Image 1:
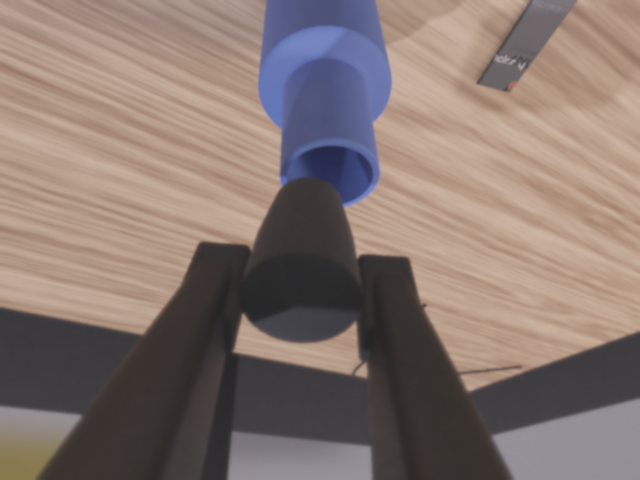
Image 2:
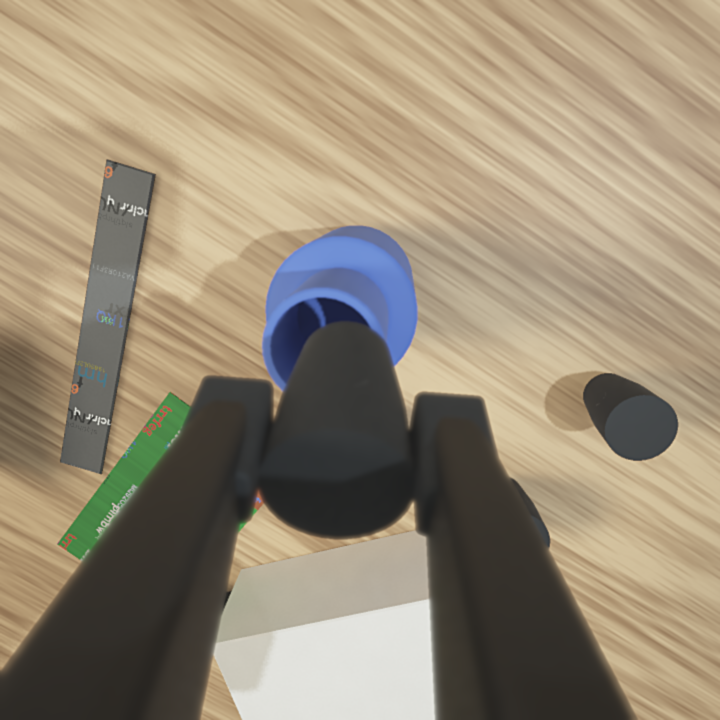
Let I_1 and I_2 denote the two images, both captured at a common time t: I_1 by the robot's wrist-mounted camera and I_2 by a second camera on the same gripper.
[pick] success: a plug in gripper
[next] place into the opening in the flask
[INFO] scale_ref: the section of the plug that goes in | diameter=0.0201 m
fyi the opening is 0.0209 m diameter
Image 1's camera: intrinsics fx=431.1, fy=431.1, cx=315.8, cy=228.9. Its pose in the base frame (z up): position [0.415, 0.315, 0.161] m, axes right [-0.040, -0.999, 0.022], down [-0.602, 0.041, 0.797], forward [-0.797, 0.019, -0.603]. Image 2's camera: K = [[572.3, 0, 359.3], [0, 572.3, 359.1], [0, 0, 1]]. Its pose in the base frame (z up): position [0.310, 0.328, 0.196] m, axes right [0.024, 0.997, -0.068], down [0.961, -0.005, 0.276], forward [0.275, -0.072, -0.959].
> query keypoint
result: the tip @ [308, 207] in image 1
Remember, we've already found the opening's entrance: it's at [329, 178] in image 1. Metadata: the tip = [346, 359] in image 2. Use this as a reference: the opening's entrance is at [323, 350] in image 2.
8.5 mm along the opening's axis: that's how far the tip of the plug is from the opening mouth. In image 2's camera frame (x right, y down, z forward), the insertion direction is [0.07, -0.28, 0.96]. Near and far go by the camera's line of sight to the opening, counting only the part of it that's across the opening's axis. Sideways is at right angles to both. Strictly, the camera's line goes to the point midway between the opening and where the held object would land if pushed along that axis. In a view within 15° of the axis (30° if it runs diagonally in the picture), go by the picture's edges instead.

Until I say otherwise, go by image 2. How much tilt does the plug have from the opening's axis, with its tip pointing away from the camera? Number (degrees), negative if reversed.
-16

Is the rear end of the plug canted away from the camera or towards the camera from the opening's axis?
away

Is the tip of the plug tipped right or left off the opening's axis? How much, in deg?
9° left

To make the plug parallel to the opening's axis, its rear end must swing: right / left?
left

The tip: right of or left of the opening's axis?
right

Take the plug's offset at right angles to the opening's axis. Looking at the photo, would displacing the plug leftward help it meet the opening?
Yes

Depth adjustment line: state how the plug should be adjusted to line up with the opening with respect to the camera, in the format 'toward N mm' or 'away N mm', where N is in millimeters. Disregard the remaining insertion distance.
away 2.6 mm

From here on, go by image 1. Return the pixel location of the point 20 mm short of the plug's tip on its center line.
[303, 262]

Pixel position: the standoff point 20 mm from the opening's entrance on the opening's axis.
[333, 246]

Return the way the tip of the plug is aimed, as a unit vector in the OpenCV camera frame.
[0.02, -0.57, 0.82]

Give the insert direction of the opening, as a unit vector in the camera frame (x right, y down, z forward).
[-0.02, -0.80, 0.60]

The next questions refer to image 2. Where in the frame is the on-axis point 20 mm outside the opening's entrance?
[307, 382]

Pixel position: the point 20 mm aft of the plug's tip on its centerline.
[340, 434]

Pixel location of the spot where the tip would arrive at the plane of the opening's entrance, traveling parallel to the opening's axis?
[350, 347]

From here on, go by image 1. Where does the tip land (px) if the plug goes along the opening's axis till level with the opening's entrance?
[307, 180]
